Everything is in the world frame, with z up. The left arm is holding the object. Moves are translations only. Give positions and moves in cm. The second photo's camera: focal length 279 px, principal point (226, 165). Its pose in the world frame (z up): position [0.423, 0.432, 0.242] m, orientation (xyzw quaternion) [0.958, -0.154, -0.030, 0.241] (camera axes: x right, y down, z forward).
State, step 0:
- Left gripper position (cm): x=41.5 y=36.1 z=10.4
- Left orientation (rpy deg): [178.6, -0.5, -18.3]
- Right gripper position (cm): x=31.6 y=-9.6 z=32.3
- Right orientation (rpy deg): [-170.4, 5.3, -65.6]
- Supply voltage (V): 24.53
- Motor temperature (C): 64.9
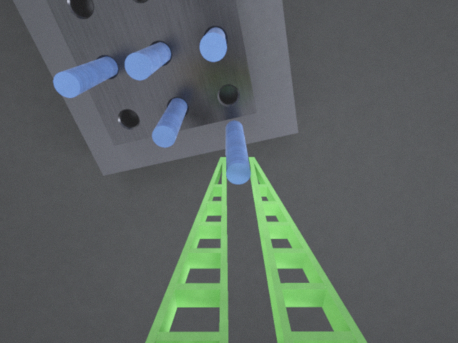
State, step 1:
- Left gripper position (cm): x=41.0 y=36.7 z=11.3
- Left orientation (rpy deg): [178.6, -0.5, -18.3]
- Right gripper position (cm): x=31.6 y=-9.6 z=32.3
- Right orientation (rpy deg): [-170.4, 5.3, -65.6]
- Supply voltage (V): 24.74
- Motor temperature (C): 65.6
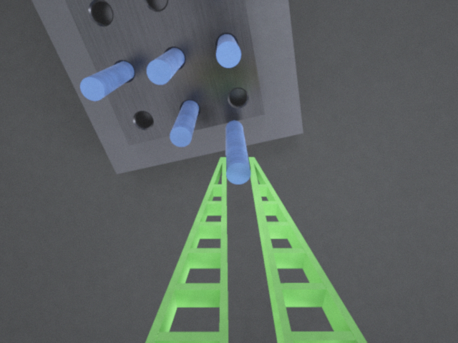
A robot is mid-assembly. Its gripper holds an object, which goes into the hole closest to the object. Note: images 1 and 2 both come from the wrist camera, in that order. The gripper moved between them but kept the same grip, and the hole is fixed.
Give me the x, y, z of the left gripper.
x=41.0 y=36.7 z=11.3
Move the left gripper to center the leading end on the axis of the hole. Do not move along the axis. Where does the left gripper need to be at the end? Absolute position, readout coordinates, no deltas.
x=41.8 y=38.3 z=11.3
